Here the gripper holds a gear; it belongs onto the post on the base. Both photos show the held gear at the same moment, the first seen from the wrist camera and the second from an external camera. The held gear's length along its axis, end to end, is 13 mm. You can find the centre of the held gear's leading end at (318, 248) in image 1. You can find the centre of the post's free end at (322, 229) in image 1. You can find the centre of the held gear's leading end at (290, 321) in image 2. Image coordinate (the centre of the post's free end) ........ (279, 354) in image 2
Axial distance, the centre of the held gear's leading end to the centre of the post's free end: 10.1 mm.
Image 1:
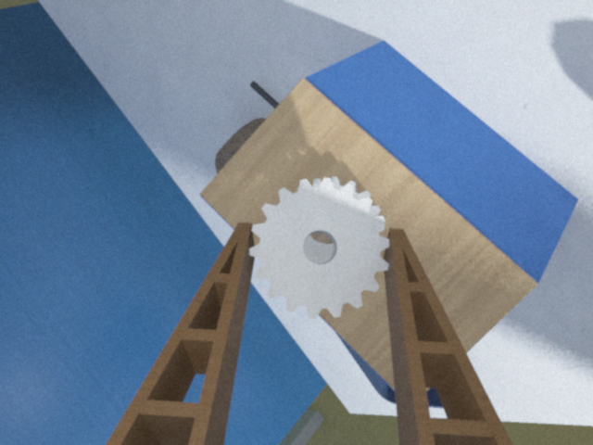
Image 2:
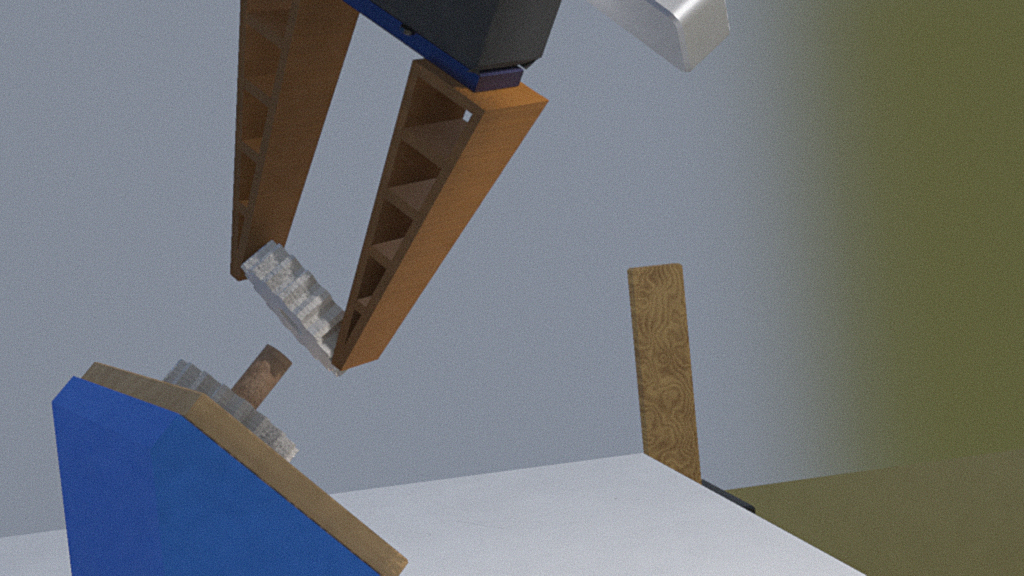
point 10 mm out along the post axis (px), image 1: (319, 228)
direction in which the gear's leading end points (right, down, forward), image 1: [0.01, 0.08, 1.00]
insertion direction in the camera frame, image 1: [0.20, 0.04, 0.98]
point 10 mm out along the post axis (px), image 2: (297, 331)
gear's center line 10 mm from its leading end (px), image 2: (312, 302)
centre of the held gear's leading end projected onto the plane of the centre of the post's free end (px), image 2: (271, 344)
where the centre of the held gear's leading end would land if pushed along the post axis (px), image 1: (321, 247)
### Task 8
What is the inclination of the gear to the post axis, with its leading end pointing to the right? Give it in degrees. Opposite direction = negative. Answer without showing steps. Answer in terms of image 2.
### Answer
-11
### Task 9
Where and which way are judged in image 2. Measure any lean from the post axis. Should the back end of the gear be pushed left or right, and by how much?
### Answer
Left, 11°
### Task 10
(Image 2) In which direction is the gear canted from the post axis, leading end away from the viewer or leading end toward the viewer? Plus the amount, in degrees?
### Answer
away, 4°
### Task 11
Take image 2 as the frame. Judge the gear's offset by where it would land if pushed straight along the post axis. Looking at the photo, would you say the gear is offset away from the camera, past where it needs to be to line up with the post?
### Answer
No
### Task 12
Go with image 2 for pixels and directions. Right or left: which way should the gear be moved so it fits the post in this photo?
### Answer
right
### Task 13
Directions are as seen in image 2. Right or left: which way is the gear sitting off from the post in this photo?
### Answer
left
